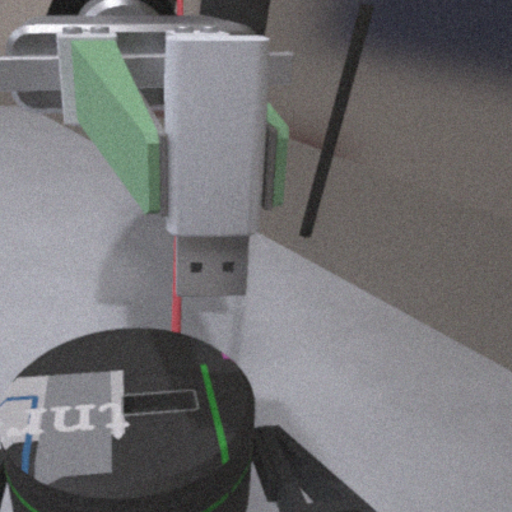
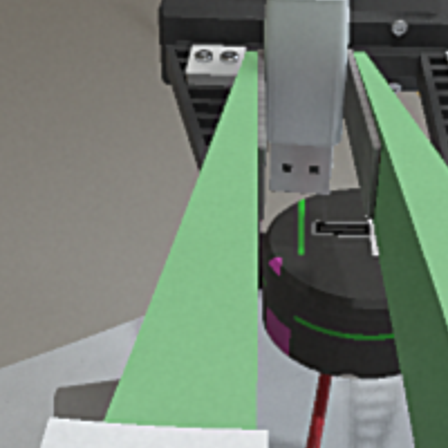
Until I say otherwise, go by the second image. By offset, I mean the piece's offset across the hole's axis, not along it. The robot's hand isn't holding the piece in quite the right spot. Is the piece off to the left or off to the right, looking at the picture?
It's off to the left.
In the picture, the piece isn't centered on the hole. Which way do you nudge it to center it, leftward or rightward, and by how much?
Rightward, 9.4 mm
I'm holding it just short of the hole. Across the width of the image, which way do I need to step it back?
To the right.
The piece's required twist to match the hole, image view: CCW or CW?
CCW
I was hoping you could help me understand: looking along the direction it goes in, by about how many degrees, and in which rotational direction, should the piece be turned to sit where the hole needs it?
5° counterclockwise
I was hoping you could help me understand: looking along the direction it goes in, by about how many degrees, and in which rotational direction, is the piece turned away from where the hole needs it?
5° clockwise
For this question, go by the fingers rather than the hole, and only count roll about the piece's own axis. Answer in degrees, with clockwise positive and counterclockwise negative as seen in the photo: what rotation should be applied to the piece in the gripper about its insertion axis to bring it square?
-8°
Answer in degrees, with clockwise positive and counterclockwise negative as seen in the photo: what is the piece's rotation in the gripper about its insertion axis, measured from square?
+8°
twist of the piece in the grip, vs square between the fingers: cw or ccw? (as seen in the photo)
cw
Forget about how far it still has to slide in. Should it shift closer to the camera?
No
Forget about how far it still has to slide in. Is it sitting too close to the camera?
Yes
